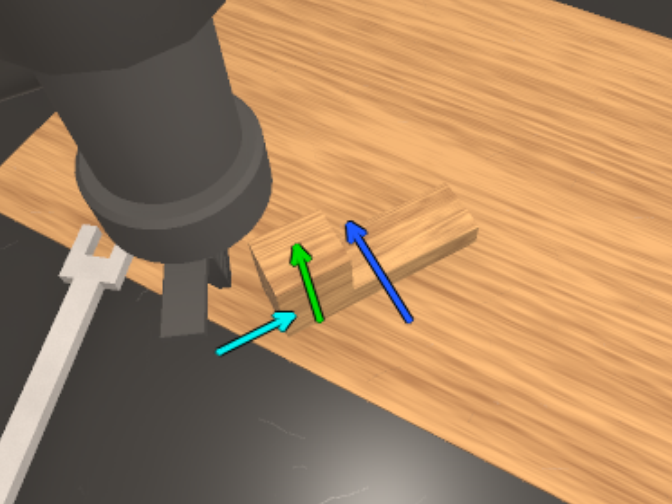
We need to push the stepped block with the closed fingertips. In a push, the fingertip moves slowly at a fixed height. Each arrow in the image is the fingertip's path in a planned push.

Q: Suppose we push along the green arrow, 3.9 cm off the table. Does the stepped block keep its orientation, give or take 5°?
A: No.
